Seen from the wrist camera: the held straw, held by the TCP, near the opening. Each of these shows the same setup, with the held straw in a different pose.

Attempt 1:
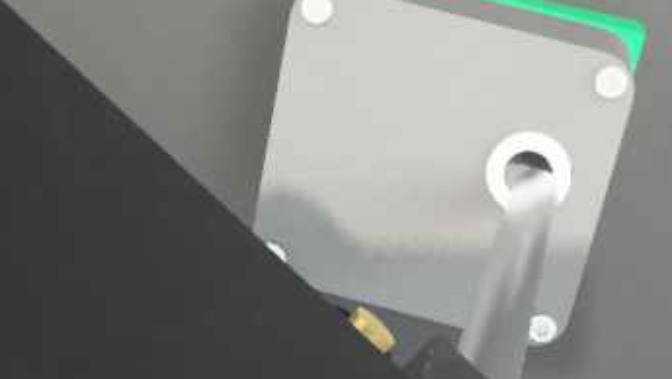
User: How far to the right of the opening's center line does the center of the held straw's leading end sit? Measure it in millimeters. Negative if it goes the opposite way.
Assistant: 2.4

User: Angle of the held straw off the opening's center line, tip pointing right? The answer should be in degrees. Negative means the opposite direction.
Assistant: 1

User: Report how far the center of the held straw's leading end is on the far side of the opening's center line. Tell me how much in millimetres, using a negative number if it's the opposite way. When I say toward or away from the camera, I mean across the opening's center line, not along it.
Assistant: 3.0
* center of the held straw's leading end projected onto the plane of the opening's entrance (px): [536, 190]
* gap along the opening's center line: 0.8 mm

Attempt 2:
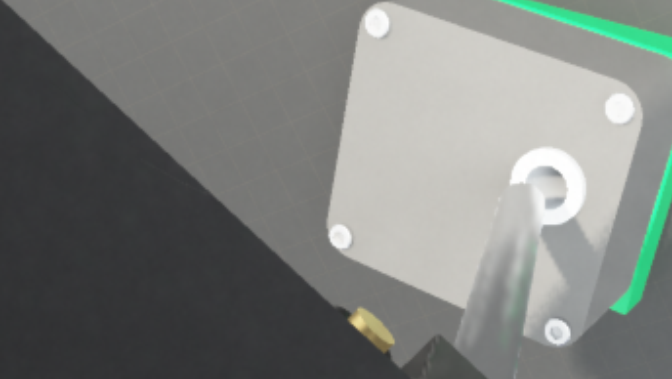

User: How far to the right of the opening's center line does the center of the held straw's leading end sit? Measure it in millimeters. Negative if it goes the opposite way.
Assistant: 2.6

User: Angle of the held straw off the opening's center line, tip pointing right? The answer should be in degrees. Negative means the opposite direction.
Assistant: -21

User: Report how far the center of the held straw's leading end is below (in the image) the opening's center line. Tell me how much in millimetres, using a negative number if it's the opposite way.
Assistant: -1.6
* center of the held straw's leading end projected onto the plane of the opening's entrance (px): [557, 182]
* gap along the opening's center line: 19.0 mm

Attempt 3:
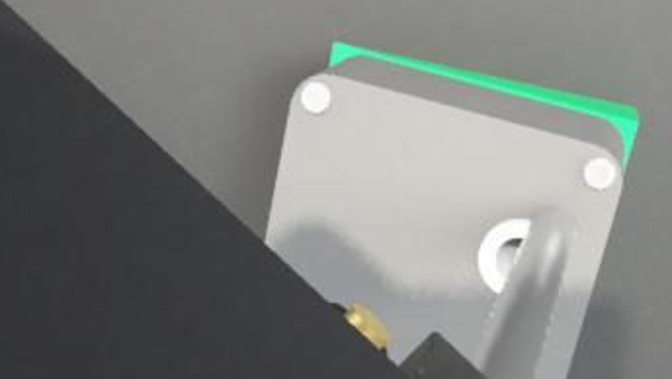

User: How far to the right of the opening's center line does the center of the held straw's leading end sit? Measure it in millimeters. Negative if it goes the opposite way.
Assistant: 4.9

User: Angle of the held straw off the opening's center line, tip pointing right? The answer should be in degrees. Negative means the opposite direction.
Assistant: 1

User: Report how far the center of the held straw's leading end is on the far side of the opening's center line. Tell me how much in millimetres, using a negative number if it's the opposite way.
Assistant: -9.7
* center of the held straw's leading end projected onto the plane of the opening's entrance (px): [553, 226]
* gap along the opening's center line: 0.3 mm

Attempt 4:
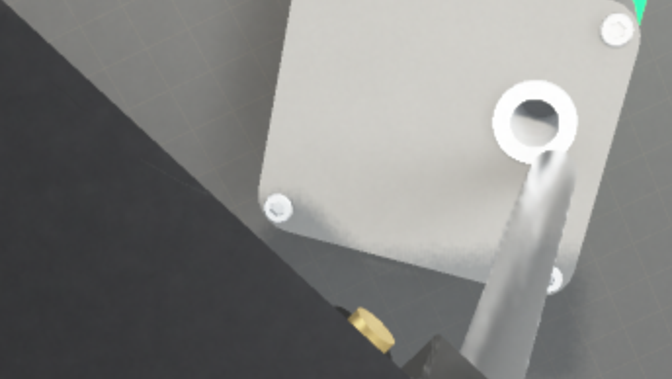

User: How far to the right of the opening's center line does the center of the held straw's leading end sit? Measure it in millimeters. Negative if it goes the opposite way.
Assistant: 4.7

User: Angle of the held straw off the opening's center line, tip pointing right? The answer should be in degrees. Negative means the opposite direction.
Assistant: 3

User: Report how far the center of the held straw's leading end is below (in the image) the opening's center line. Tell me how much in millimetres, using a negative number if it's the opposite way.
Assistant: 8.9
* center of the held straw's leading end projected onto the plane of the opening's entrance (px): [555, 164]

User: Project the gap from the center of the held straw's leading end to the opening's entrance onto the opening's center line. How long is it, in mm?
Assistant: Hard to tell from nearly end-on: roughly 0 to 10 mm. A side view would help.
